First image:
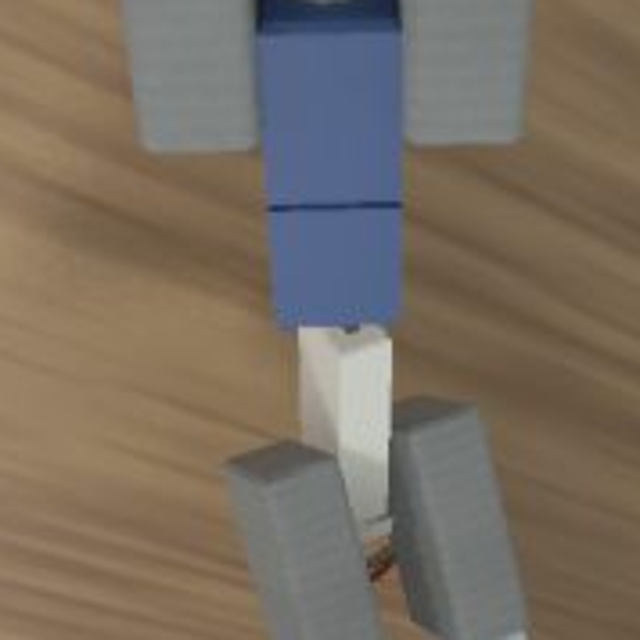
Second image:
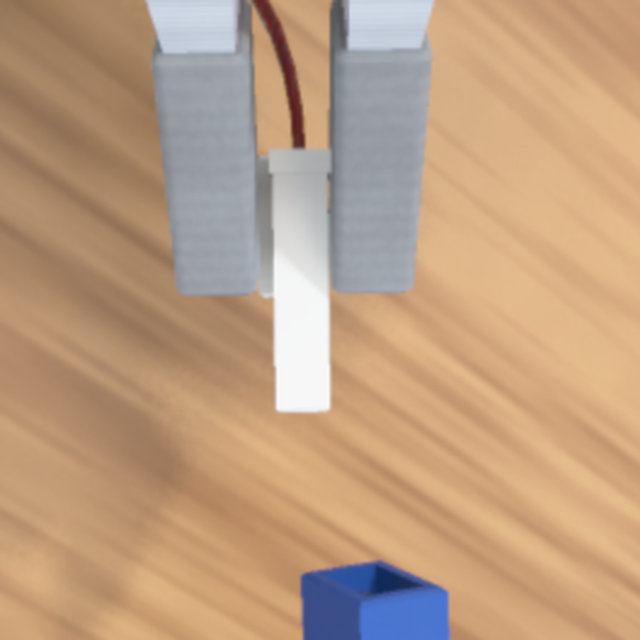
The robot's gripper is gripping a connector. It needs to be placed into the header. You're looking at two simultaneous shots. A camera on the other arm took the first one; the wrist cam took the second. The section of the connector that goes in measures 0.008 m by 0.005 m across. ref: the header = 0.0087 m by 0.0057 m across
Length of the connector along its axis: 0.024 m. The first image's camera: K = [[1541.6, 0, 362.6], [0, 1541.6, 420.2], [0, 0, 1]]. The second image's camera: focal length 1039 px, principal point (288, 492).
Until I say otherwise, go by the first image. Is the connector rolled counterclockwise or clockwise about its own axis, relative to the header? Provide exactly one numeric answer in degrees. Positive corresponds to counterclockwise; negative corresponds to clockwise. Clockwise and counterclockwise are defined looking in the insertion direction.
-25
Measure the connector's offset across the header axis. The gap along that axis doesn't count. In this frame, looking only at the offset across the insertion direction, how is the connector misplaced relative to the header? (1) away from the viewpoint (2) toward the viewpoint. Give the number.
1
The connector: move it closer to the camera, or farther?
Closer
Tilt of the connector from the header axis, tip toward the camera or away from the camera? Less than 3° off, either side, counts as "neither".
neither
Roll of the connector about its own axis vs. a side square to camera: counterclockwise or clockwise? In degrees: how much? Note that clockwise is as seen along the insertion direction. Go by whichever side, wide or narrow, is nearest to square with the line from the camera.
clockwise, 26°
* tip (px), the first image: (344, 319)
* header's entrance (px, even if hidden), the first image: (337, 276)
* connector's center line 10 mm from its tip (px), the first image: (344, 404)
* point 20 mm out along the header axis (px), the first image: (343, 466)
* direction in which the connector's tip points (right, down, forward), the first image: [0.01, -0.72, -0.70]
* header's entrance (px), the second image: (371, 579)
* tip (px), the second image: (302, 407)
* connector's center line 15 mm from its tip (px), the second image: (300, 250)
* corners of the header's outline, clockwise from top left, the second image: (321, 573), (375, 564), (424, 585), (366, 596)
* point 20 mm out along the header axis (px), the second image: (365, 357)
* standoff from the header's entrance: 14.7 mm
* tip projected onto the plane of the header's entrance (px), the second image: (308, 552)
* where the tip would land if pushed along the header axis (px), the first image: (340, 177)
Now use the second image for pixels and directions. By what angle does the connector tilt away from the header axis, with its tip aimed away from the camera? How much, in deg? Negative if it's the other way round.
0
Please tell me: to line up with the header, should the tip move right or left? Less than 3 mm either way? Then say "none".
right
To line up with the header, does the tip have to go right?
yes
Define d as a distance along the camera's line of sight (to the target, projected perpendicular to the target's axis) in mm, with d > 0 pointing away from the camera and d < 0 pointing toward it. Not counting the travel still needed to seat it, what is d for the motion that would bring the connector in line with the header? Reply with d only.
-10.6
